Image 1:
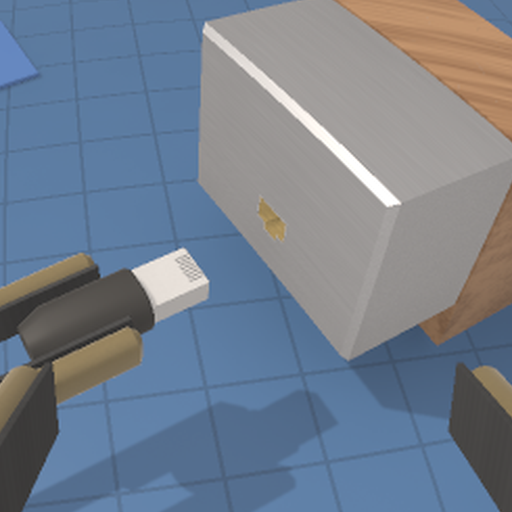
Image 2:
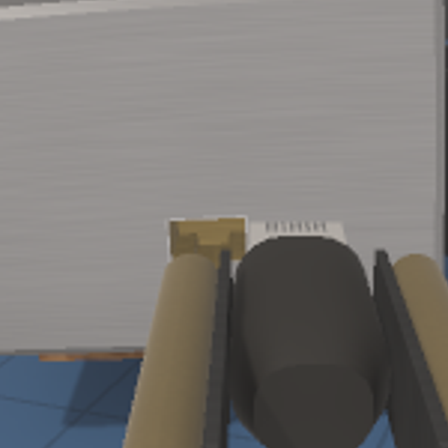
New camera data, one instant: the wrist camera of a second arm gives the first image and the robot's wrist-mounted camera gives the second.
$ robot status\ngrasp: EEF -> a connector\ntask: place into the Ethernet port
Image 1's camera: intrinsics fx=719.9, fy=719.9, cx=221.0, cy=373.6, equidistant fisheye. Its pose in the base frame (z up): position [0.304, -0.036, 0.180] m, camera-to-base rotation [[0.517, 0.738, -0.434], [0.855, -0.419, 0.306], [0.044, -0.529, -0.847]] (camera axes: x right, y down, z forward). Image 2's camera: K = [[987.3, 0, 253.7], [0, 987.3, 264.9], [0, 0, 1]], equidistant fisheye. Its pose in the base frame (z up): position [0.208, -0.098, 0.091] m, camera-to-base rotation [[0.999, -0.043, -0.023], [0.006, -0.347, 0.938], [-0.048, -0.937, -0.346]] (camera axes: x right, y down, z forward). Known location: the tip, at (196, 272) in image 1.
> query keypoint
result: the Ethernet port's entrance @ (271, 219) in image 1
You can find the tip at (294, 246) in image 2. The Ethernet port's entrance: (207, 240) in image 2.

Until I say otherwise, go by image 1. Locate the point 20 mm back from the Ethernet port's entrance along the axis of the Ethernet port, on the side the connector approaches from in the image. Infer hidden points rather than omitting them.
(207, 245)

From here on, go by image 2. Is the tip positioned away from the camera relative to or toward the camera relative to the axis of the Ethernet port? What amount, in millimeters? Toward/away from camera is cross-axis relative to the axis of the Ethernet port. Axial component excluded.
10 mm toward

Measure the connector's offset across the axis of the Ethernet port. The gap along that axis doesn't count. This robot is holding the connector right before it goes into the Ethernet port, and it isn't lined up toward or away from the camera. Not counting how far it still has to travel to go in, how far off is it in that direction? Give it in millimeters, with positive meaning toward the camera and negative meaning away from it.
+10 mm

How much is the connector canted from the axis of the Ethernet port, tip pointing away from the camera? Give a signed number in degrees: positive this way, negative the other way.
0

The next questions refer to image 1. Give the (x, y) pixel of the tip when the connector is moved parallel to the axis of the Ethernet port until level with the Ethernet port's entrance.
(304, 227)

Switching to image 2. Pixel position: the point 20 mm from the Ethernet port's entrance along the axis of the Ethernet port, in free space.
(200, 286)

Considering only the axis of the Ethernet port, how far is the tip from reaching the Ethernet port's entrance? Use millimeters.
31 mm

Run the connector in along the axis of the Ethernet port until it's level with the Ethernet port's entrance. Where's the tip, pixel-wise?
(288, 181)

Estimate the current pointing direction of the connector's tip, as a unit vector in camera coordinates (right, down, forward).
[0.00, -0.35, 0.94]

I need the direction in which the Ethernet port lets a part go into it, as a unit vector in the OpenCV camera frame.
[0.01, -0.35, 0.94]

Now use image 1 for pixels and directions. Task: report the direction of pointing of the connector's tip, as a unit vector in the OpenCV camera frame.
[0.85, -0.43, 0.30]

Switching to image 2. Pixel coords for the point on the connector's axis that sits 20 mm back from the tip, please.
(301, 308)

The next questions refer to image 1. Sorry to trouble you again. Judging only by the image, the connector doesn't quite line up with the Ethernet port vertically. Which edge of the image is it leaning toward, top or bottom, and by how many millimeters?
Bottom, 5 mm

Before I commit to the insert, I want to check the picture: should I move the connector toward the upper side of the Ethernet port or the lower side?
Move it toward the upper side in the picture.
